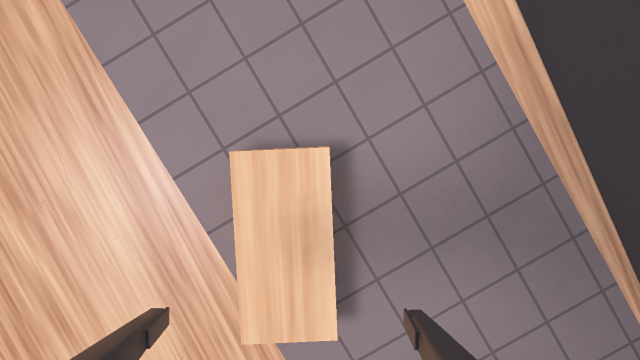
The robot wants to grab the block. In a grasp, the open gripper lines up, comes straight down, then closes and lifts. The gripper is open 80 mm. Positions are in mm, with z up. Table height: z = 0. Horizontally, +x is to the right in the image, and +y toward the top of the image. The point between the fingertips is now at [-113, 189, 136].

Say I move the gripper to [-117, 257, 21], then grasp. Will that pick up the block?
No.

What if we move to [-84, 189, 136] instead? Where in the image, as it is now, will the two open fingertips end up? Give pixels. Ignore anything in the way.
[256, 315] and [489, 316]
